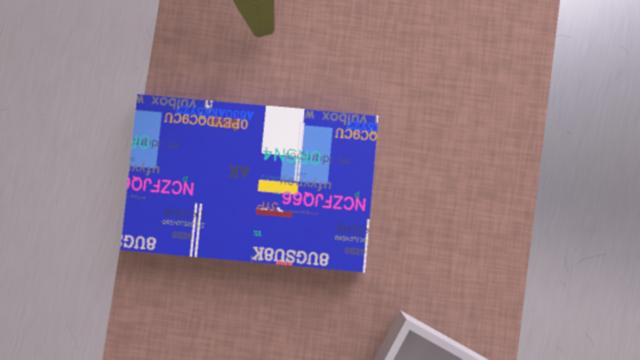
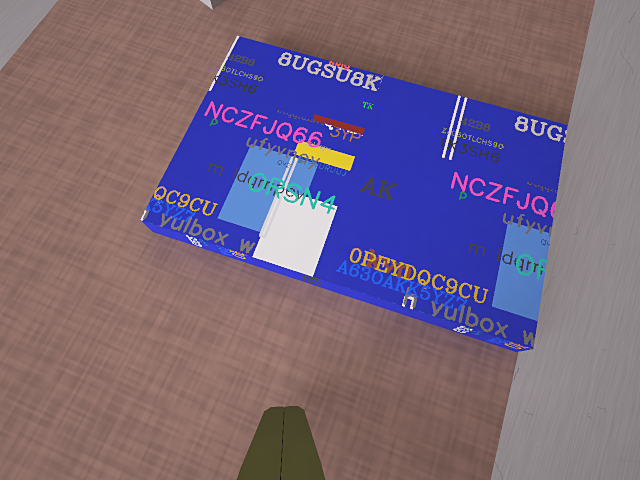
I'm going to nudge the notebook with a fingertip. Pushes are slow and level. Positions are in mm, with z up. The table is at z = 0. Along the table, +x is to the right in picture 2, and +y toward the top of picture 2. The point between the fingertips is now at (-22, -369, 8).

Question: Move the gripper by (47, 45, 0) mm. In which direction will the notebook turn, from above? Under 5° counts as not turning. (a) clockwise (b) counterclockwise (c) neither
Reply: b
